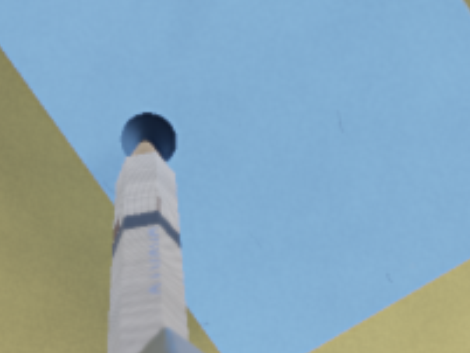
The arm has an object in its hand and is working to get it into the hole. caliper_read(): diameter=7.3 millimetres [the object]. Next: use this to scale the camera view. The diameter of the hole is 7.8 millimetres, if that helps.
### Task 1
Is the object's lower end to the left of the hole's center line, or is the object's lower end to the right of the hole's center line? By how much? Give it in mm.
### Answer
1 mm right

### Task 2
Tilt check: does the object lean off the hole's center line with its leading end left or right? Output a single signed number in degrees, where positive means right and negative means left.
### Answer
-10

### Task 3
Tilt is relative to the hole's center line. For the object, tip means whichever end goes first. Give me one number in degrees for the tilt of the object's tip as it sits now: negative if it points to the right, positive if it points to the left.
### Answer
+10°

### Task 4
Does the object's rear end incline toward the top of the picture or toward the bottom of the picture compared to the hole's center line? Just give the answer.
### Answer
down

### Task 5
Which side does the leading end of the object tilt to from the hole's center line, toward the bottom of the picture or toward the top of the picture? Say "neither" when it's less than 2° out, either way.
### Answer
up

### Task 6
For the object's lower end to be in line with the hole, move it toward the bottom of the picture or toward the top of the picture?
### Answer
down

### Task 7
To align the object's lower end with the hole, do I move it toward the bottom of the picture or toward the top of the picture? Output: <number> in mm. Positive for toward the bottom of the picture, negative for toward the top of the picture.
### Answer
1

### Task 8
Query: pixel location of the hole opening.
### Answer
(148, 140)

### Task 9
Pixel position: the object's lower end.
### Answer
(145, 141)

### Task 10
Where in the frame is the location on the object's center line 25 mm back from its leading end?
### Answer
(145, 207)

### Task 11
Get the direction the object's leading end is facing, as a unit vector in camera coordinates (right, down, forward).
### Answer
[-0.06, -0.38, 0.92]

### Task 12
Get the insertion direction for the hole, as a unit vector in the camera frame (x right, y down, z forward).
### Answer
[0.11, -0.32, 0.94]

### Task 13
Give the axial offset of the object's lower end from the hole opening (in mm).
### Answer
6

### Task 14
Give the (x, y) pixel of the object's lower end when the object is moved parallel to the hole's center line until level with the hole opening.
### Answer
(152, 130)

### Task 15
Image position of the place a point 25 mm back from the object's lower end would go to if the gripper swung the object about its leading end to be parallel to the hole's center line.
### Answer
(108, 193)
